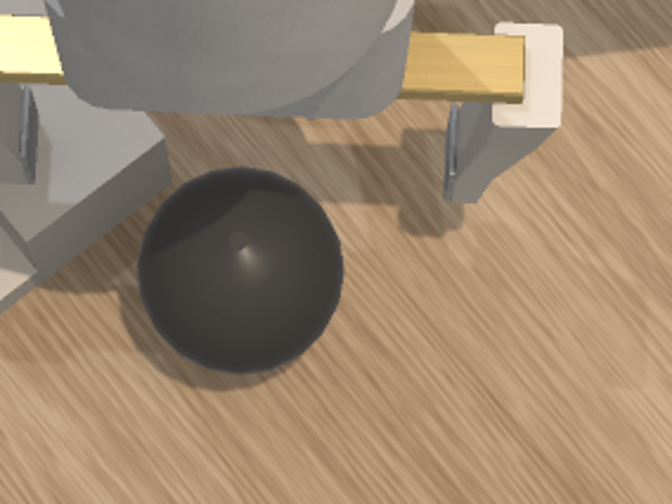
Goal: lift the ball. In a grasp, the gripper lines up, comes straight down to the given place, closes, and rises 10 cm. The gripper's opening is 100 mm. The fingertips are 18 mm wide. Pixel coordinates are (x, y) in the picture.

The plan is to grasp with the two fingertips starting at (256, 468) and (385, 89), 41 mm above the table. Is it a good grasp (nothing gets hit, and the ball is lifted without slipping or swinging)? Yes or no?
No
